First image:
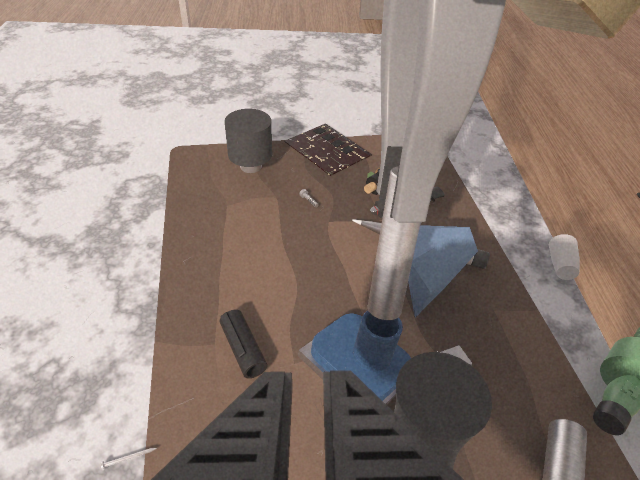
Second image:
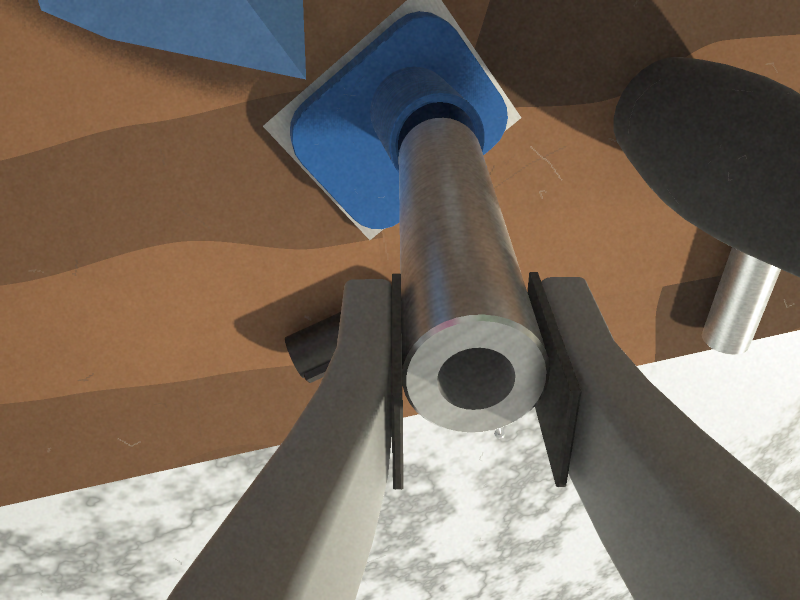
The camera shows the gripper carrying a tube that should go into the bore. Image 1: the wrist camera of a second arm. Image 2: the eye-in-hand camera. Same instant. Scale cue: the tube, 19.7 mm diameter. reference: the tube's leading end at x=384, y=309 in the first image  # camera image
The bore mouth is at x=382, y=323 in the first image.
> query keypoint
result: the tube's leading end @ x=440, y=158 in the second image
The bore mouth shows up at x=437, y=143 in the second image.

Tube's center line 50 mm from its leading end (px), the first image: x=398, y=233
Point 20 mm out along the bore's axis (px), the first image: x=390, y=299
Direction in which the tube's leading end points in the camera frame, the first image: [-0.09, 0.87, 0.49]
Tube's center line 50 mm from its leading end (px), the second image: x=456, y=257
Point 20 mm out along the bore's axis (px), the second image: x=458, y=170
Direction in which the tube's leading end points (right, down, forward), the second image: [-0.02, -0.52, 0.86]
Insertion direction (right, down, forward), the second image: [-0.20, -0.49, 0.85]
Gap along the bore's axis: 9.9 mm
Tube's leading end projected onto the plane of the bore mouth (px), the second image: x=430, y=146
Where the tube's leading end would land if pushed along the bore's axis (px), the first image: x=380, y=320
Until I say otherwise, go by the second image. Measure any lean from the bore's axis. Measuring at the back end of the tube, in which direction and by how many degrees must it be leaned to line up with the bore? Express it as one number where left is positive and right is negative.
-11°
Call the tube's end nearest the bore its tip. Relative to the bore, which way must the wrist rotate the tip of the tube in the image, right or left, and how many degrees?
Left, 11 degrees
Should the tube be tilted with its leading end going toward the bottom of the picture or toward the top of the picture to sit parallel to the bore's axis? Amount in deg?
Down, 1°
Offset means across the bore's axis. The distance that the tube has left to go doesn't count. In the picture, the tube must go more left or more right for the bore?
More right
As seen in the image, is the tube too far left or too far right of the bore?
Too far left
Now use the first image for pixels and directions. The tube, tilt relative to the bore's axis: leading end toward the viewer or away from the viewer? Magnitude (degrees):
Toward, 9°
